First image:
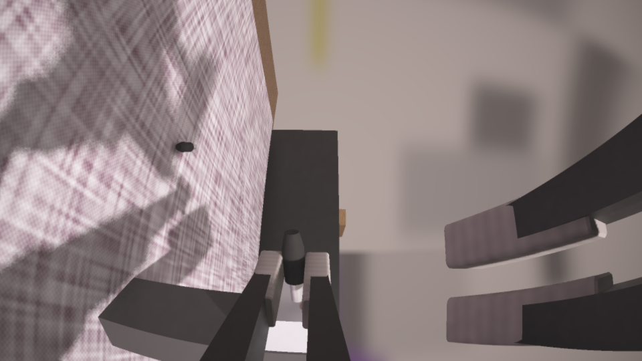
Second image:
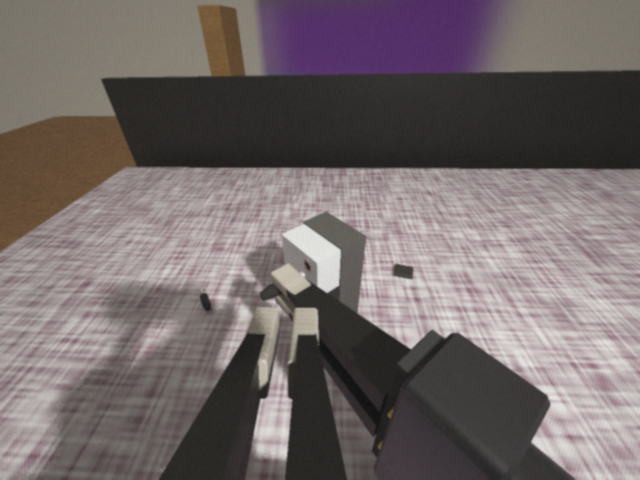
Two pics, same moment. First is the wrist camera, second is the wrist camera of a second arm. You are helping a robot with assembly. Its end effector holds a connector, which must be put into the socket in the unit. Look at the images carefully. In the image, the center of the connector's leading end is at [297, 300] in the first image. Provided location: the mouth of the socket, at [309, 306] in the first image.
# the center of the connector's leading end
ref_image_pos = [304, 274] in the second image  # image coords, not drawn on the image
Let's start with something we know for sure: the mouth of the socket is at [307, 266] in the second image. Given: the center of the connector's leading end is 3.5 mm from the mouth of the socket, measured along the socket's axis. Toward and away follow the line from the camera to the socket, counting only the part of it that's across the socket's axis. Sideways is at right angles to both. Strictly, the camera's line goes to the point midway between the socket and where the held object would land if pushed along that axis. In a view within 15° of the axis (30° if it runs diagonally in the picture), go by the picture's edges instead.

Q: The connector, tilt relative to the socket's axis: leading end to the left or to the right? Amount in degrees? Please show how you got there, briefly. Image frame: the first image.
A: Leading end at [297, 300]
30 mm back along its center line: [292, 239]
If it were straight, that would be at [296, 242]
The difference has a component of 4.1 px to the left
At about 2.5 px/mm, that's 4.1 / 2.5 = 1.6 mm
Its tail end leans asin(1.6 / 30) = 3° that way, so its leading end points to the right
Final answer: Right, 3°

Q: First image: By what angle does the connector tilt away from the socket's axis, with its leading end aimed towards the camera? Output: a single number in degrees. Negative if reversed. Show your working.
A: Leading end at [297, 300]
30 mm back along its center line: [292, 239]
If it were straight, that would be at [296, 242]
The difference has a component of 2.8 px further from the camera
At about 1.16 px/mm, that's 2.8 / 1.16 = 2.4 mm
Its tail end leans asin(2.4 / 30) = 5° that way, so its leading end points nearer to the camera
Final answer: 5

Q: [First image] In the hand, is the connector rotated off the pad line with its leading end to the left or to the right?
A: Right

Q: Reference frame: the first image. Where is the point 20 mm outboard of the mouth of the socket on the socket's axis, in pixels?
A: [309, 270]

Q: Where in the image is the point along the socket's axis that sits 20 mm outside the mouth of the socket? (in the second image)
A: [283, 279]

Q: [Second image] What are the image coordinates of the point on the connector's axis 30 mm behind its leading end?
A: [265, 294]

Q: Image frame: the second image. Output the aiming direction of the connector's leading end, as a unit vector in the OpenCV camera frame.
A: [0.82, -0.39, 0.41]

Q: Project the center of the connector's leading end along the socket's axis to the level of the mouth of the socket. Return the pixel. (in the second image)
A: [307, 271]

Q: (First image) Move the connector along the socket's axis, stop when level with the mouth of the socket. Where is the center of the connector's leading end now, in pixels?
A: [297, 305]
